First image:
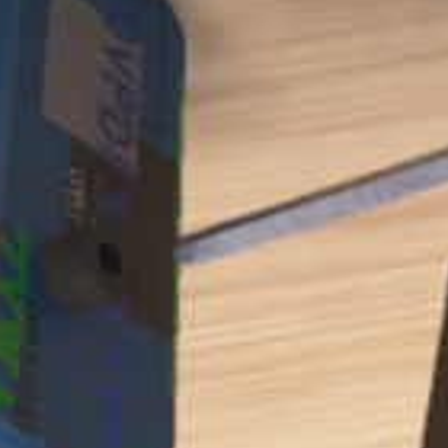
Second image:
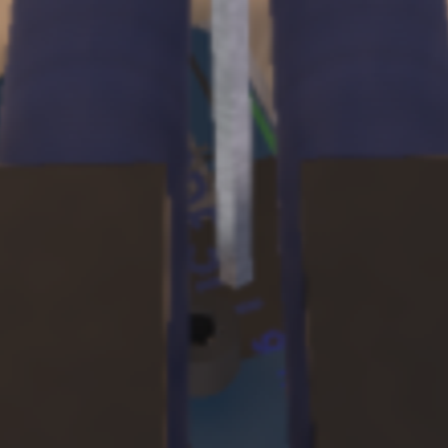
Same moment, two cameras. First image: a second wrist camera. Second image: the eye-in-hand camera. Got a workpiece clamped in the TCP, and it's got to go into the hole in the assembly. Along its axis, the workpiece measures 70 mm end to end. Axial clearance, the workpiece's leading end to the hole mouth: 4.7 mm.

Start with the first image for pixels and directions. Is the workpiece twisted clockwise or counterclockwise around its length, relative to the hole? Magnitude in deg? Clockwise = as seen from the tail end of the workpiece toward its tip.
Can't tell exactly from this view: somewhere between 40° clockwise and 11° clockwise. A closer look or another angle would help.
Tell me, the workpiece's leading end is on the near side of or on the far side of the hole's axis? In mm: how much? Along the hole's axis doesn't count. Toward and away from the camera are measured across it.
4 mm to the far side
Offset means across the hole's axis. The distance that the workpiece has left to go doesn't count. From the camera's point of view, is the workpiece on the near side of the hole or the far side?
The far side.
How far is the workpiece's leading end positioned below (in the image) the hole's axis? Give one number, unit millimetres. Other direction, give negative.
2
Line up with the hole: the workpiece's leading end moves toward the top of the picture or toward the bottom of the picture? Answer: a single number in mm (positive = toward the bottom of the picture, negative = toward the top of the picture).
-2
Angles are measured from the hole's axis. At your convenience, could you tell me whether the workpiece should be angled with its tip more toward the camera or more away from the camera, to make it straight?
Toward
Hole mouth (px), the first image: [113, 258]
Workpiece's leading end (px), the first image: [181, 253]
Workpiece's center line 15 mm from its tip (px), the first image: [312, 210]
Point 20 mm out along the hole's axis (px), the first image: [293, 196]
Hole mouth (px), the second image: [196, 326]
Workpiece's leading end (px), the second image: [235, 274]
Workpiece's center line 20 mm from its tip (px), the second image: [232, 124]
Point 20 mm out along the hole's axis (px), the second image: [193, 177]
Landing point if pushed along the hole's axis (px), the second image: [235, 307]
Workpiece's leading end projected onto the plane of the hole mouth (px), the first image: [140, 267]
